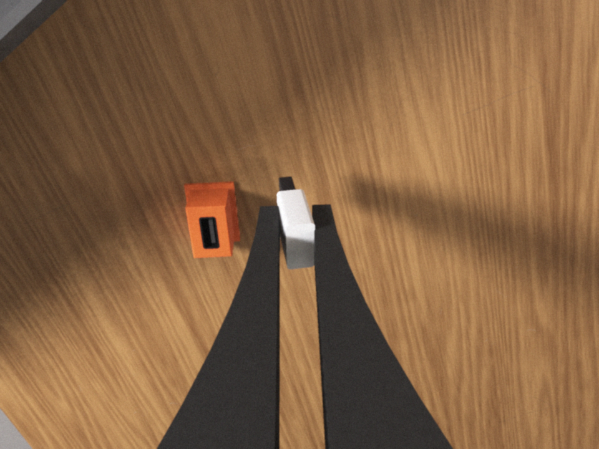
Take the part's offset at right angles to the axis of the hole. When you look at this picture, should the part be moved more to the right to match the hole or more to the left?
left
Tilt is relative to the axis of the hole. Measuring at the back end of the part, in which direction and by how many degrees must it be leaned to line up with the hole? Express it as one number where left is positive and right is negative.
+8°
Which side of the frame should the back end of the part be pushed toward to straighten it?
Left
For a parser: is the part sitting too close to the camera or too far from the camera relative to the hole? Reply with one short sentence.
It is too close to the camera.
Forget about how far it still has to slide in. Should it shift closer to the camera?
No
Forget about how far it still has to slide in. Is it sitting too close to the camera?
Yes
